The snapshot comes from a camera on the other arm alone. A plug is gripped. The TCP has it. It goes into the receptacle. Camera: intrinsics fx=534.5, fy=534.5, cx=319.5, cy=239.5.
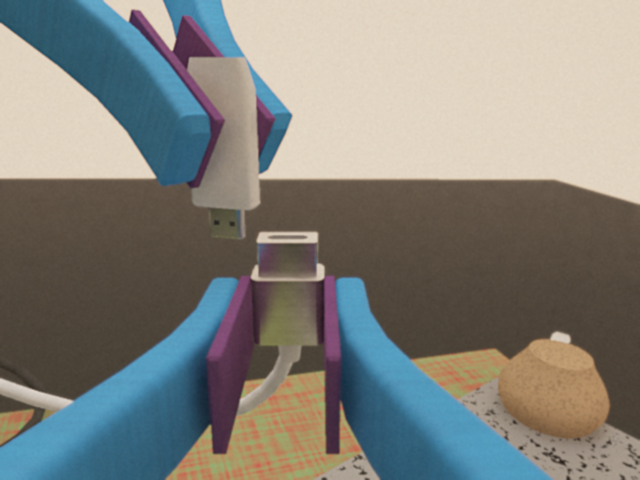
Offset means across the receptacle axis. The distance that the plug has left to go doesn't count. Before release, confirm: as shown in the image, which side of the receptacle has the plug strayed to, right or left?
Left
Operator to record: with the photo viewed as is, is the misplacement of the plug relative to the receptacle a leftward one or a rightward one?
Leftward
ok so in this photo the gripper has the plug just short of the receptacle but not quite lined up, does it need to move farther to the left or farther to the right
farther to the right
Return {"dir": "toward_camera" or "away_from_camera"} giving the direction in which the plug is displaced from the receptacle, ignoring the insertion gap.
{"dir": "away_from_camera"}
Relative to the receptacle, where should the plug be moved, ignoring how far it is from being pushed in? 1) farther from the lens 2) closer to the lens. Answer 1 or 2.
2
